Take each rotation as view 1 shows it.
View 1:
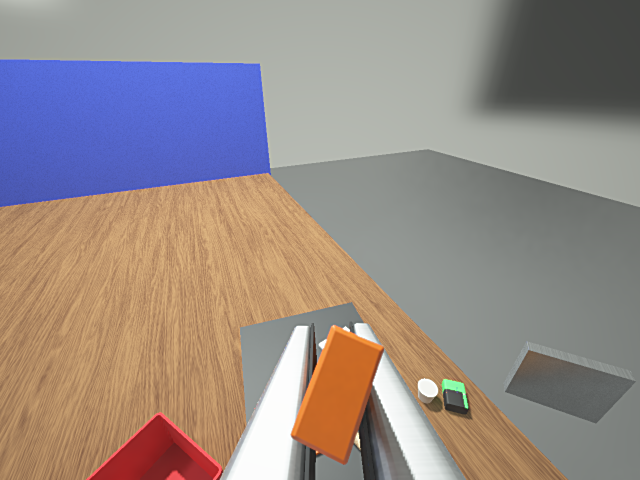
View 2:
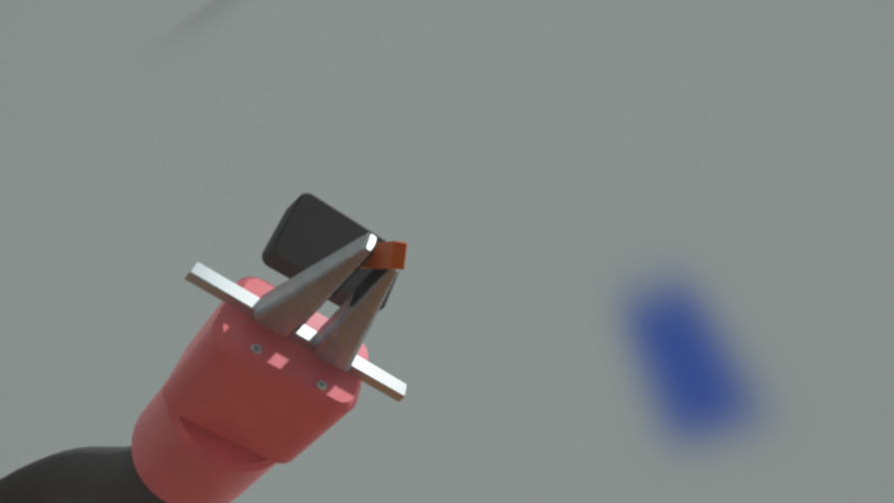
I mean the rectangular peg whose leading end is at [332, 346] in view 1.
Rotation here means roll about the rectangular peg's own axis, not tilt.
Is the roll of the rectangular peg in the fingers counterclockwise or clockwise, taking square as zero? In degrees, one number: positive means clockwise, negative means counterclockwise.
25

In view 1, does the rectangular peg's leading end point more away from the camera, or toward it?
Away
